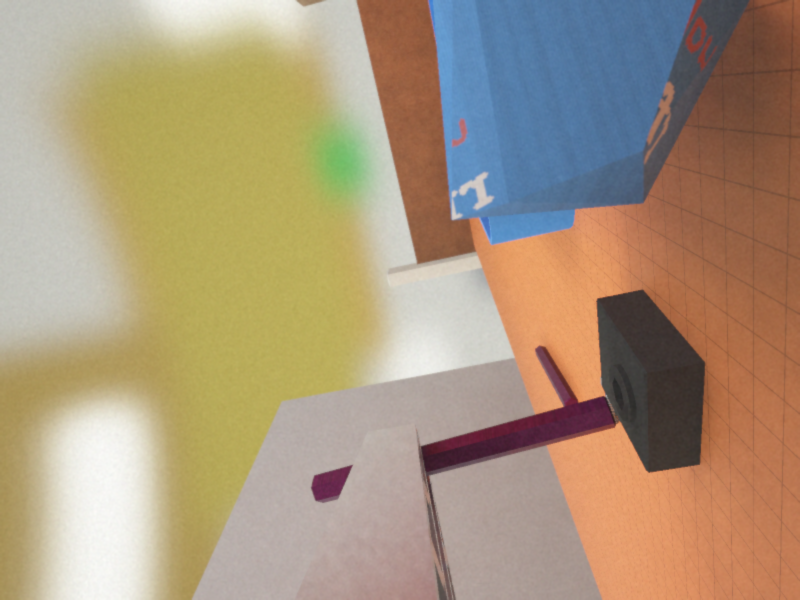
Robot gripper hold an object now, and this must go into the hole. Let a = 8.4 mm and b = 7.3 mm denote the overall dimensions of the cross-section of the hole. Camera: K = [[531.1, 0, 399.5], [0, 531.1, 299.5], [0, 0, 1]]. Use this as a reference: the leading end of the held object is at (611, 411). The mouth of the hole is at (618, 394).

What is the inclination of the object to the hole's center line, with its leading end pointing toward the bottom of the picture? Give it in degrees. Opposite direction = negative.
-5
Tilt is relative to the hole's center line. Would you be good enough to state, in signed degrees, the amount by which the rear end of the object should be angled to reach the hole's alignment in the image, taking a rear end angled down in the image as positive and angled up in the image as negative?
-5°
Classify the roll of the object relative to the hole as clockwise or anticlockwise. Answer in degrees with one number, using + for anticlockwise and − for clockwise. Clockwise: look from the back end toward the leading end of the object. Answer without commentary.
0
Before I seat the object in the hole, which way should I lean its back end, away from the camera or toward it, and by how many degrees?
Toward the camera, by 10 degrees.
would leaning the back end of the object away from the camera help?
no
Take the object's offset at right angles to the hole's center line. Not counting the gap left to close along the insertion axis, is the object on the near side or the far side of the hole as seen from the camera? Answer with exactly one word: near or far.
near
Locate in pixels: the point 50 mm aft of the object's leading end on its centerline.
(421, 461)
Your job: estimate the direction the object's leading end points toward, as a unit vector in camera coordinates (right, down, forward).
[0.91, -0.32, -0.26]
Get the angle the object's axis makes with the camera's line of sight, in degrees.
88°
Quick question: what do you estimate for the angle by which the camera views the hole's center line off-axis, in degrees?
77°
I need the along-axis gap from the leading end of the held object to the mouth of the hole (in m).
0.0030 m
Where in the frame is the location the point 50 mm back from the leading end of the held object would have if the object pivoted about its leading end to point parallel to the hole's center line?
(410, 445)
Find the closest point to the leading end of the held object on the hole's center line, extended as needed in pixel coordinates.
(605, 396)
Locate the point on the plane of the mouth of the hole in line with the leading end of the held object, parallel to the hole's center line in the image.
(624, 408)
